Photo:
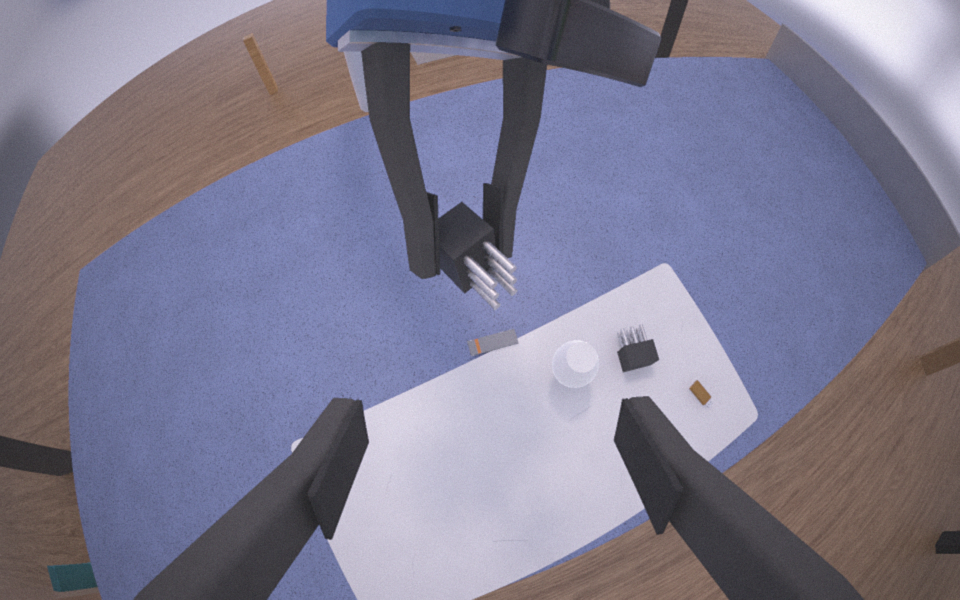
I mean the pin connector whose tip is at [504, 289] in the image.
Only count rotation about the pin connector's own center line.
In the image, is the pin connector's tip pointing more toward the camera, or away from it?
toward
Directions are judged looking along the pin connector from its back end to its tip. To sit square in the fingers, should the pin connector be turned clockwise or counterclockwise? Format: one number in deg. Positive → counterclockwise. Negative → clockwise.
27
